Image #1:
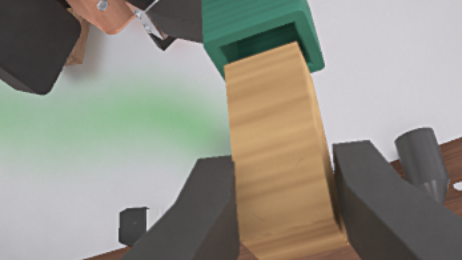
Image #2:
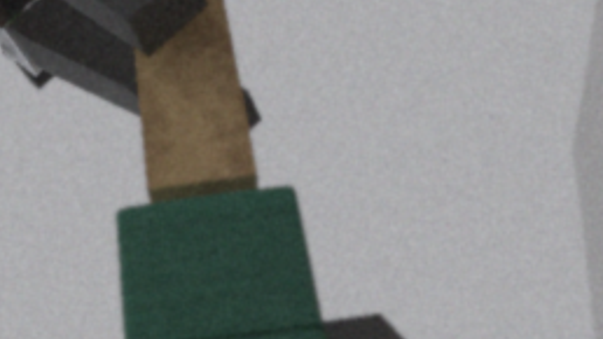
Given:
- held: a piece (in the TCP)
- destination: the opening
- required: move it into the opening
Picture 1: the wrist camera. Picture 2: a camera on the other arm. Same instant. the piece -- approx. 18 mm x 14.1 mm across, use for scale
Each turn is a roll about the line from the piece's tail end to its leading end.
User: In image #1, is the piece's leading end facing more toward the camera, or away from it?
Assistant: away
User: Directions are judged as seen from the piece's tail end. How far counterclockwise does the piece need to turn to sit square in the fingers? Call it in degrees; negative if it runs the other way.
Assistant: -14.2
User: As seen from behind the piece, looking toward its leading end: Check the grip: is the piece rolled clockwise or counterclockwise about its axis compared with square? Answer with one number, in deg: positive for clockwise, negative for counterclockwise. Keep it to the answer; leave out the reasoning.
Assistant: -14.2
